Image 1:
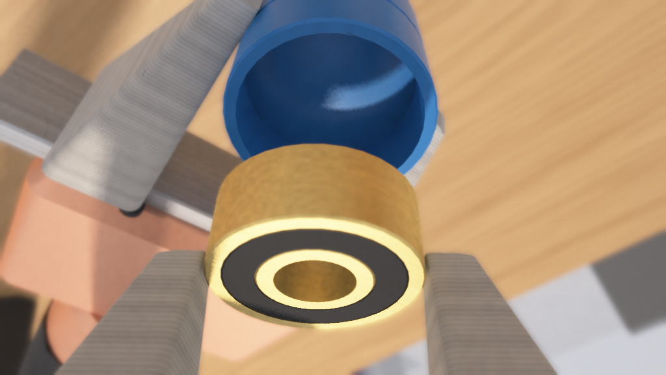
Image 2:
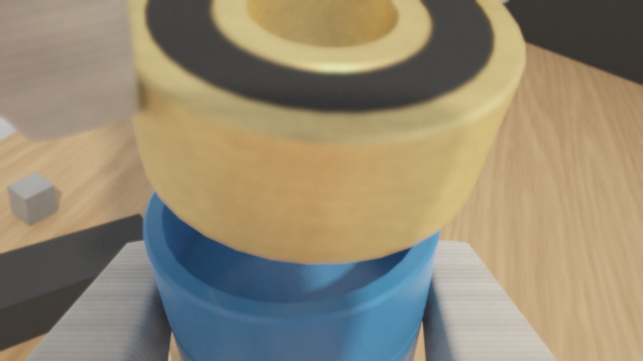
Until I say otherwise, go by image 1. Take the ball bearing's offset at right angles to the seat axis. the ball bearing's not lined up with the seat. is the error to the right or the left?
to the left

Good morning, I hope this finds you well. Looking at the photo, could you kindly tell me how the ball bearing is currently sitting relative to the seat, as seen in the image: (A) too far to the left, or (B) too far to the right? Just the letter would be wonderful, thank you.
A

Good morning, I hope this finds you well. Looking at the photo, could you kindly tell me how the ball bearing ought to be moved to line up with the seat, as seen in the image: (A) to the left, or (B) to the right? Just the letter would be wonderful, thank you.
B

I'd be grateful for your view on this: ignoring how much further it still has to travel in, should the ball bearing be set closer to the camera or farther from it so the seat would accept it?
closer

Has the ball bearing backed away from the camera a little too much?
Yes

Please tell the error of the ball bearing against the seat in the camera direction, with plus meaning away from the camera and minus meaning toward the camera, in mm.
+6 mm

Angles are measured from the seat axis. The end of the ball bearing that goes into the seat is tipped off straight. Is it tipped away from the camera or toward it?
toward
